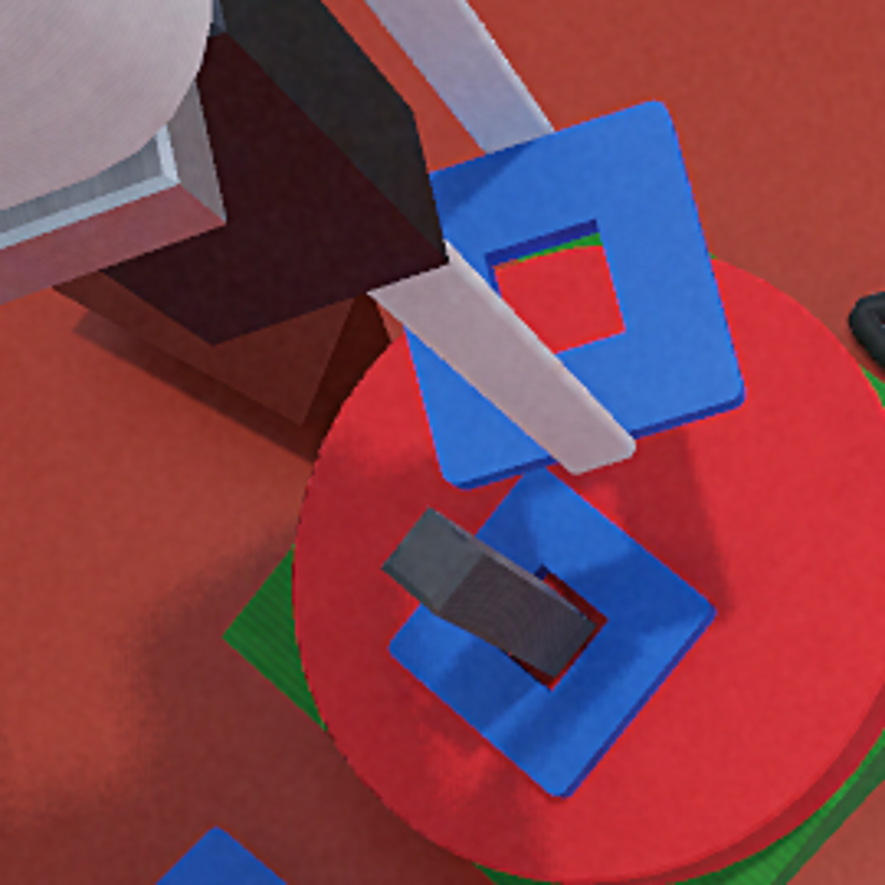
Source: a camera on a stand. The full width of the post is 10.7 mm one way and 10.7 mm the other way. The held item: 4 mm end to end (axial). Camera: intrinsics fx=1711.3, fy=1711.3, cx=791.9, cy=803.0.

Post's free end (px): (427, 558)
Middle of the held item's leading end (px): (562, 303)
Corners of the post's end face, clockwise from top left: (425, 517), (467, 552), (430, 599), (388, 563)
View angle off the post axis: 28 degrees
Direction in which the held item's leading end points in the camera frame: [0.12, 0.04, 0.99]
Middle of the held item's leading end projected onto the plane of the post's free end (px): (586, 331)
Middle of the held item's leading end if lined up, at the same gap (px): (397, 540)

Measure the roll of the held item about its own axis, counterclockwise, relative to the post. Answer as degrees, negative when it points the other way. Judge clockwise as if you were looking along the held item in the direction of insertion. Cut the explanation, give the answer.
-35

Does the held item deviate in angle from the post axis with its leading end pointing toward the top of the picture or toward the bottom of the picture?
Up

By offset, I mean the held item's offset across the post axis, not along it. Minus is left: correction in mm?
-22 mm

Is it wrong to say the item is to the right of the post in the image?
No

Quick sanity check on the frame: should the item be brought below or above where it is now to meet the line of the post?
Below

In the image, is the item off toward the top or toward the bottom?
Top

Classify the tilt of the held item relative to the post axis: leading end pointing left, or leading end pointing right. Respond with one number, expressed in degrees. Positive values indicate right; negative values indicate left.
-5

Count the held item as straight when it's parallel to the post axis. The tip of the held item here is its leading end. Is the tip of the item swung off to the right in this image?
No.
